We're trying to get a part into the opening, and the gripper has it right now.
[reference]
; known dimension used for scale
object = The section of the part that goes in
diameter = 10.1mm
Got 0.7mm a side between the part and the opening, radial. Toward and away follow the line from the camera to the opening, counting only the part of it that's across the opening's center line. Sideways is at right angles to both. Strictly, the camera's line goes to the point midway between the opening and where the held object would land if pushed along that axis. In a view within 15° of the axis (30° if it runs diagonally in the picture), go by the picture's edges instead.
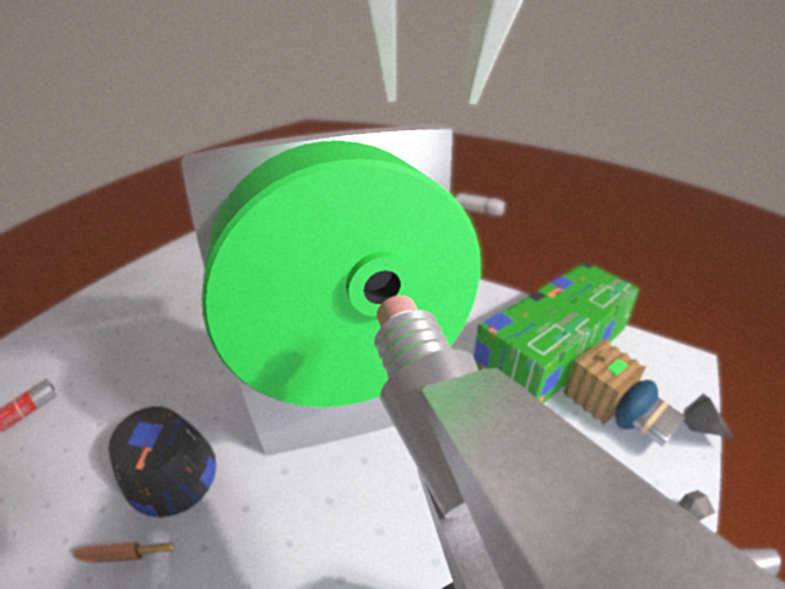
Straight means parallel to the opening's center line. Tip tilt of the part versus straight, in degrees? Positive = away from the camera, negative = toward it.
-12°

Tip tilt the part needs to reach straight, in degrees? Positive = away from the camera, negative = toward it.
+12°

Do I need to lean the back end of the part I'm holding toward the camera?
Yes.

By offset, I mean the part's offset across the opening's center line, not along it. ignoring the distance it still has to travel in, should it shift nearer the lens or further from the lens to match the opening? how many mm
further from the lens, 4.3 mm

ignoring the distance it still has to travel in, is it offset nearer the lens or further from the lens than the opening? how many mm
nearer the lens, 4.3 mm
